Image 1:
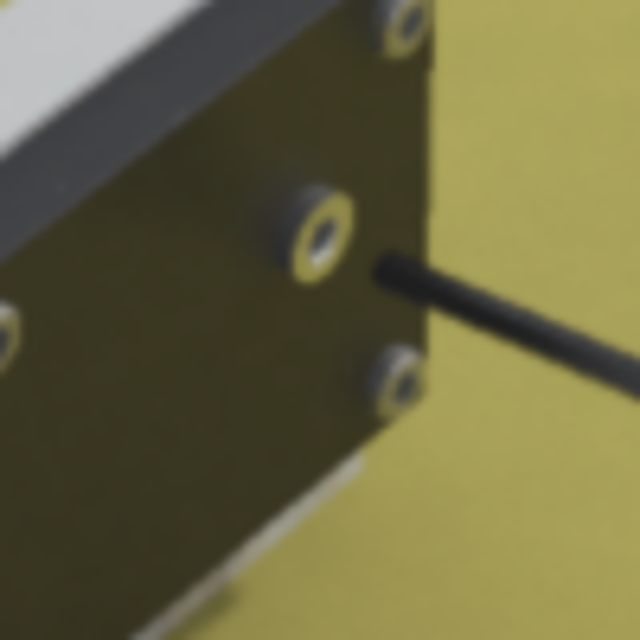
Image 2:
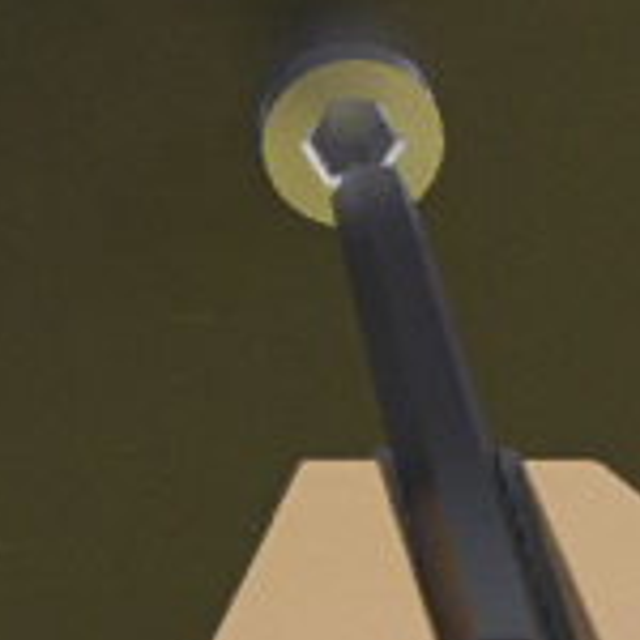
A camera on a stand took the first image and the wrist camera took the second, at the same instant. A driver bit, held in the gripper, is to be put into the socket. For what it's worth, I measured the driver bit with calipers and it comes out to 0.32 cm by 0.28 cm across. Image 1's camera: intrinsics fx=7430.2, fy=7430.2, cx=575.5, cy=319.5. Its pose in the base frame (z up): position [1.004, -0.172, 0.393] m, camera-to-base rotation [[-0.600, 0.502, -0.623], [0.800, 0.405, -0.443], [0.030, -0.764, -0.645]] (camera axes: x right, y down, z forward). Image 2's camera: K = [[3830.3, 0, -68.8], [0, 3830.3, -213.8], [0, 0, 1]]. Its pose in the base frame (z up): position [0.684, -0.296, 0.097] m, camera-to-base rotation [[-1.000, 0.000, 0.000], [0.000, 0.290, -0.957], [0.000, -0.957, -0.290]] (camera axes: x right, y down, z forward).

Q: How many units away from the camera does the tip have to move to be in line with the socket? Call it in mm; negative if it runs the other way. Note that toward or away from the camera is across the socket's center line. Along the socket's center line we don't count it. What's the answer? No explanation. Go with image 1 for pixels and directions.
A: -0.1

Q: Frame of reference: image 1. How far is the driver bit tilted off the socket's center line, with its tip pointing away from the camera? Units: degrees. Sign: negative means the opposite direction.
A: 6

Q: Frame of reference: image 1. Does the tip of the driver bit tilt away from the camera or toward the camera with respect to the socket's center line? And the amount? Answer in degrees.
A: Away, 6 deg

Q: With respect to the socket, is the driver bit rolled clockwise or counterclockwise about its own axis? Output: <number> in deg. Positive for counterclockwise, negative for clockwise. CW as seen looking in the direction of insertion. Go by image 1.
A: 0

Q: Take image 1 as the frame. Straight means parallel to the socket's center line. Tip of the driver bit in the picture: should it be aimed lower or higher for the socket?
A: higher

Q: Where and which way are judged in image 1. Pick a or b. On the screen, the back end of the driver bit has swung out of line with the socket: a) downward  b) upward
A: b

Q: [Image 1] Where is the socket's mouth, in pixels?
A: (323, 238)

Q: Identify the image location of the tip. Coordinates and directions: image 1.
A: (382, 267)

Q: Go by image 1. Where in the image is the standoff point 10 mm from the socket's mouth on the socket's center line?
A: (429, 293)

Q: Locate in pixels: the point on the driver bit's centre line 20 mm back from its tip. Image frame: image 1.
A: (592, 359)

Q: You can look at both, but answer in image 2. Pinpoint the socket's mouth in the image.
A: (353, 143)

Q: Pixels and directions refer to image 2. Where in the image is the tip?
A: (371, 198)

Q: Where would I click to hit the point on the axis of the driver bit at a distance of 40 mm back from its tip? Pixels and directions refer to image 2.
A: (488, 621)

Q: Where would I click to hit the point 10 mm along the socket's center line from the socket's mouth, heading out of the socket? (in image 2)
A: (381, 246)

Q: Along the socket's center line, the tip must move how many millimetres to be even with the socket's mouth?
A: 5.5 mm

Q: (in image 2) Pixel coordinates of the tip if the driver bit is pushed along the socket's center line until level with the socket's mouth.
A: (356, 143)

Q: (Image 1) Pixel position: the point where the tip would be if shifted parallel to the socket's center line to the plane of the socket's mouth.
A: (324, 238)
